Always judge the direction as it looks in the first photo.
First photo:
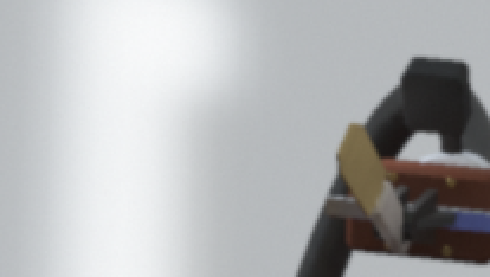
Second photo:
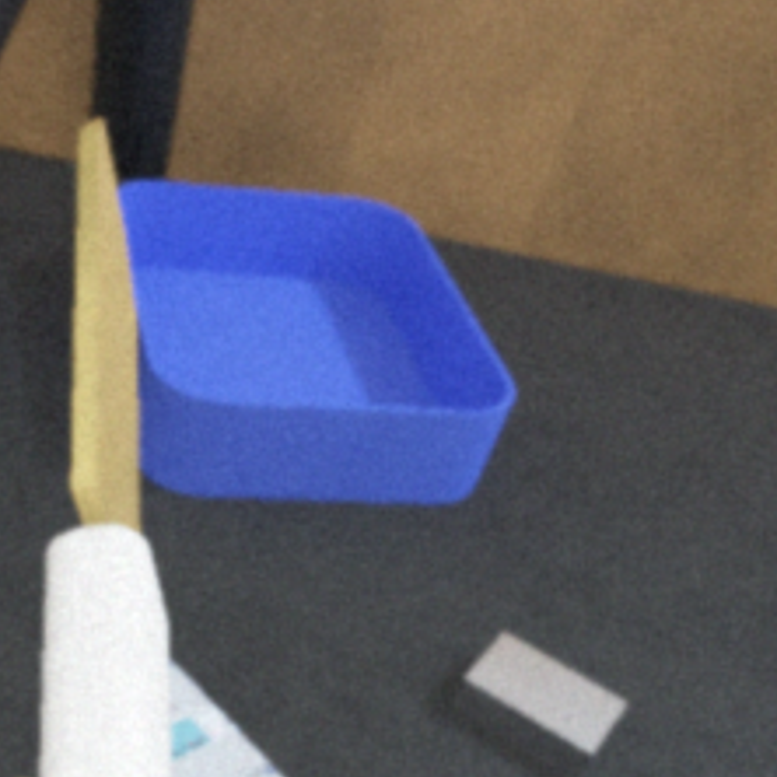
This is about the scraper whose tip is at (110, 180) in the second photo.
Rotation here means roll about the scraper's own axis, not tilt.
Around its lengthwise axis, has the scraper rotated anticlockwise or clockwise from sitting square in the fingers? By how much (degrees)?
10 deg clockwise
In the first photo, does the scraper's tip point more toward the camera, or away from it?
Toward
